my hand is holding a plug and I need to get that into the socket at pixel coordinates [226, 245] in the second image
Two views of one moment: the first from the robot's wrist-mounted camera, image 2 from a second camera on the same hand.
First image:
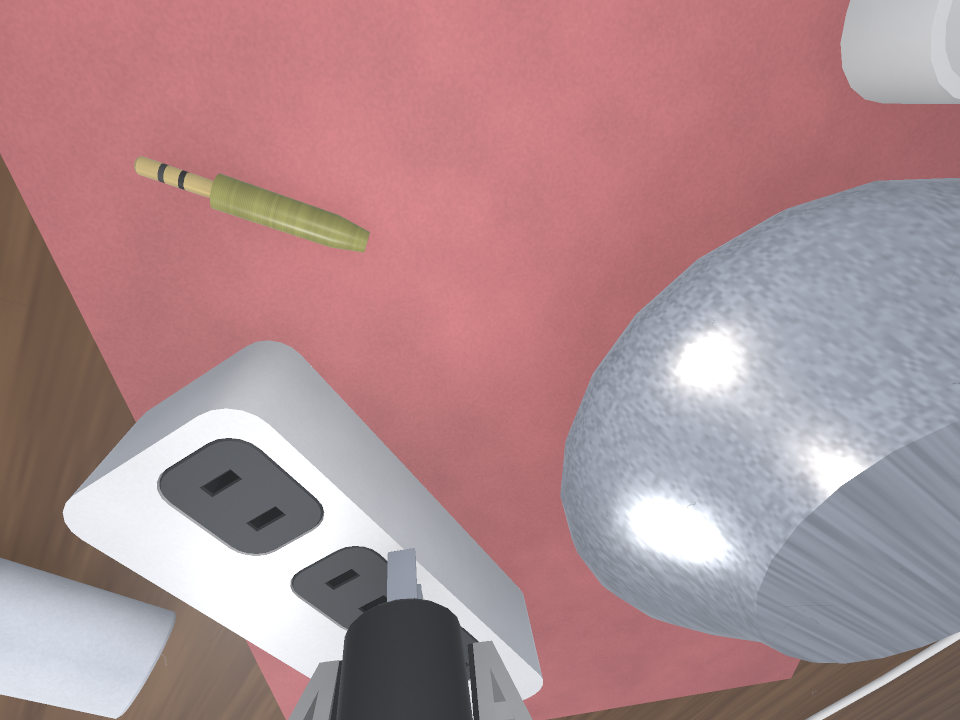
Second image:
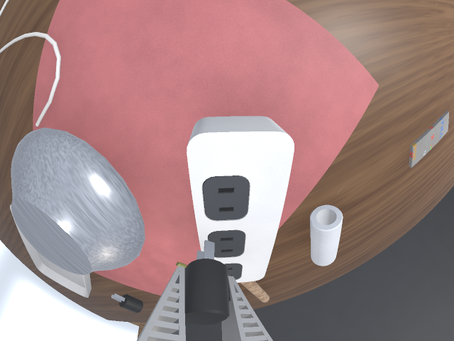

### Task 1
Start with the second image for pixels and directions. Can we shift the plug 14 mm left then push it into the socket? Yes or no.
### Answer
No. That move goes the wrong way. Tilt the plug's back end 2° right, pivoting on its tip. Roll it 28° counterclockwise, as seen from its back end. Move the plug 14 mm right. Then guide it straight in.

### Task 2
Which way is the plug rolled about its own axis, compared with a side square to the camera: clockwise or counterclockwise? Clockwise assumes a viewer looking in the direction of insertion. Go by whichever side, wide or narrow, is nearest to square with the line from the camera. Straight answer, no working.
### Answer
clockwise
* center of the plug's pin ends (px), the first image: [405, 569]
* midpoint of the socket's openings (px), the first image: [359, 592]
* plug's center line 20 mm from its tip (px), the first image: [406, 651]
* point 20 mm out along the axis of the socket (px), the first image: [349, 678]
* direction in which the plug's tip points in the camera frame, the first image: [-0.15, -0.46, 0.88]
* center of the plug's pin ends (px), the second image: [205, 246]
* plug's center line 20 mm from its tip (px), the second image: [204, 273]
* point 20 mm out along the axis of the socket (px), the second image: [229, 271]
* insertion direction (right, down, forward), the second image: [-0.07, -0.49, 0.87]
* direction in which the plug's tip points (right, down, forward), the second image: [-0.03, -0.50, 0.87]
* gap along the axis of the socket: 0 mm
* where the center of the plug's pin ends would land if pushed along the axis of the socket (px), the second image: [205, 246]
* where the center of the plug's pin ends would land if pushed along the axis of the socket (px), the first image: [405, 568]

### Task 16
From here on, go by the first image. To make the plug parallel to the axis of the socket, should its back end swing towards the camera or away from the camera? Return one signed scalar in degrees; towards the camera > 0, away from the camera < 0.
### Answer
-1
